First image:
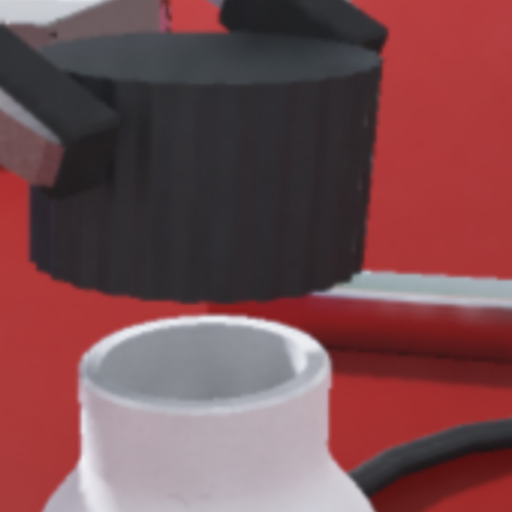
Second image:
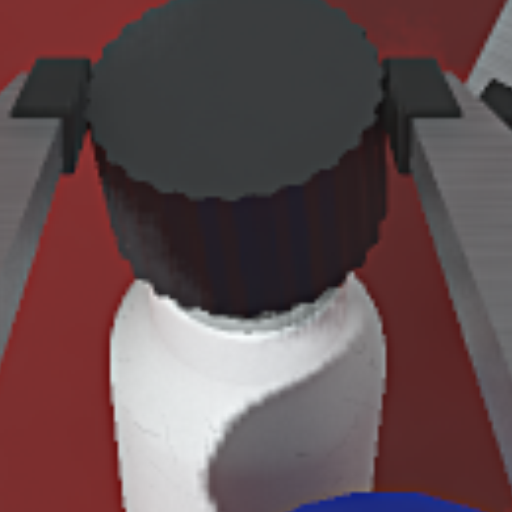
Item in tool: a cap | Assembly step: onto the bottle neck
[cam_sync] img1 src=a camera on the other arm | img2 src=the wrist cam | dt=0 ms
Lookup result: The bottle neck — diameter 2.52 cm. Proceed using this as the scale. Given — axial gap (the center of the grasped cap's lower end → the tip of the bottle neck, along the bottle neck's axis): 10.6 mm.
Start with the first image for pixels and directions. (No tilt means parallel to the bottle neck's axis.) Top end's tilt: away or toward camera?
away

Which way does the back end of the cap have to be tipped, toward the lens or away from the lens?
Toward the lens

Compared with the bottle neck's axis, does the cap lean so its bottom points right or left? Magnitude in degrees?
Left, 4°

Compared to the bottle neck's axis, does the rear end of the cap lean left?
No

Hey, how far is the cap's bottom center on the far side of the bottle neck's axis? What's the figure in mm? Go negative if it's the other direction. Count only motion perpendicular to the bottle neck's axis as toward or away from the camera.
0.7
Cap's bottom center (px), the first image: (194, 256)
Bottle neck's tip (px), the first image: (202, 359)
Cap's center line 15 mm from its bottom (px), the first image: (202, 101)
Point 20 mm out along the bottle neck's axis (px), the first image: (200, 164)
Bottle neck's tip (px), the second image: (248, 247)
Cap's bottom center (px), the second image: (248, 198)
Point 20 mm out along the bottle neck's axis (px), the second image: (249, 136)
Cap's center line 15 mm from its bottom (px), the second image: (236, 108)
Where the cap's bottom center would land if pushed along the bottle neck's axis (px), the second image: (248, 254)
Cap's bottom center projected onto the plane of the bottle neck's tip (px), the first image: (195, 357)

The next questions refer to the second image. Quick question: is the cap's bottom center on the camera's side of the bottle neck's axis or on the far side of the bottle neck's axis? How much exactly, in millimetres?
Camera's side, 1.0 mm

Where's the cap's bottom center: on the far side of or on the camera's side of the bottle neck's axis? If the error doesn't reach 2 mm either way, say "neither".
neither
